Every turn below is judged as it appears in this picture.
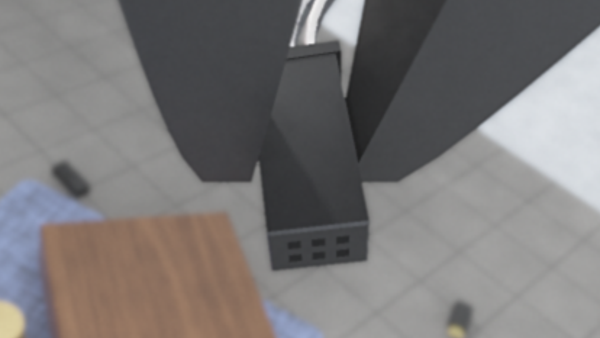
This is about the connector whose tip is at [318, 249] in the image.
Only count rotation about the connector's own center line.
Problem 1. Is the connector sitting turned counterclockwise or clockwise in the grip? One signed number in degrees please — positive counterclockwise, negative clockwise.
11
